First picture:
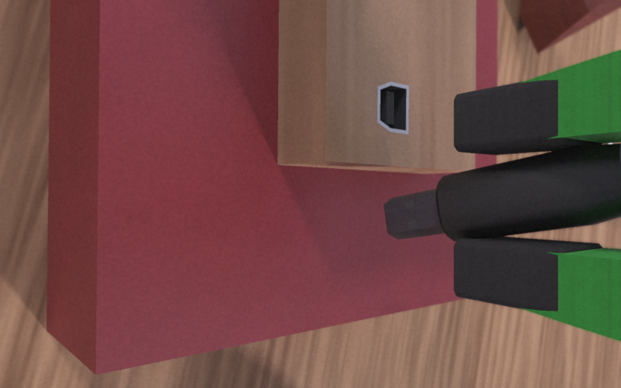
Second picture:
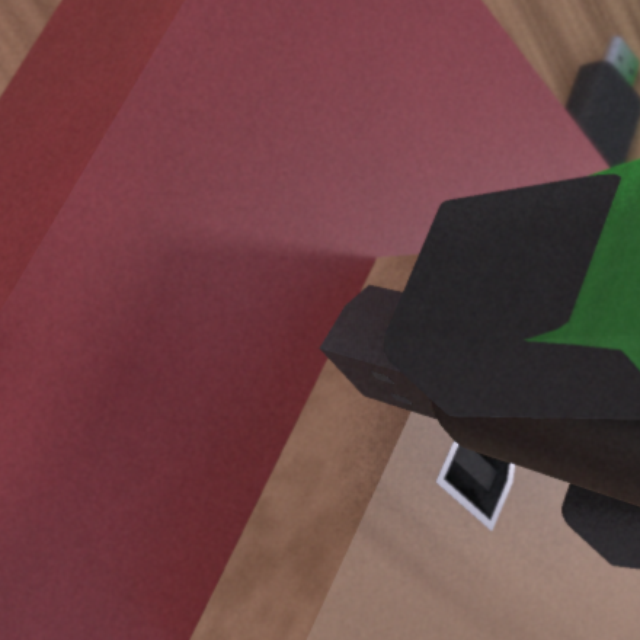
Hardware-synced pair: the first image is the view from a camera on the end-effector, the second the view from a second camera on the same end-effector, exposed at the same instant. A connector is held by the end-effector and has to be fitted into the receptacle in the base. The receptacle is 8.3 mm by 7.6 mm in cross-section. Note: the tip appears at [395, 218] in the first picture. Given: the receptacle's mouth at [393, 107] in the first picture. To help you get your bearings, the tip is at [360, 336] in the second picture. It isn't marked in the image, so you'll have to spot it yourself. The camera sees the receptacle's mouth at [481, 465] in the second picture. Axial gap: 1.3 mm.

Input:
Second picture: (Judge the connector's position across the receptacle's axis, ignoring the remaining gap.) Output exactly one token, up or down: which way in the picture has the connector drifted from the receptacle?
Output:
up
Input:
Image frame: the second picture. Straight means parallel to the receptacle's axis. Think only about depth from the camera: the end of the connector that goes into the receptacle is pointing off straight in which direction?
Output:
Toward the camera
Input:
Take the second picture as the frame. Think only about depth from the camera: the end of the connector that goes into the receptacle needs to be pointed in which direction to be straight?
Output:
Away from the camera
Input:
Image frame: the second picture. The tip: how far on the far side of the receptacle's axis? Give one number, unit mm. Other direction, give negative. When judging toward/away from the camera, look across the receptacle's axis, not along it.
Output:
-18.6
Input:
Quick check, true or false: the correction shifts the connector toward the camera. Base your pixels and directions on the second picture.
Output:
False
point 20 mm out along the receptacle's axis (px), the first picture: [486, 90]
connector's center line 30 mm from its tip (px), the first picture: [560, 189]
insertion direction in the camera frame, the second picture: [-0.57, -0.04, 0.82]
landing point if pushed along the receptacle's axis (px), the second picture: [350, 337]
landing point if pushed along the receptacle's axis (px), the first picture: [390, 218]
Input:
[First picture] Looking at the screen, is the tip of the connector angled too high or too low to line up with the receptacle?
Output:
Too low
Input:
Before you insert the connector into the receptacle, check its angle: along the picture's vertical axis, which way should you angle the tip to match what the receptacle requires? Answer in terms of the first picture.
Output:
Up
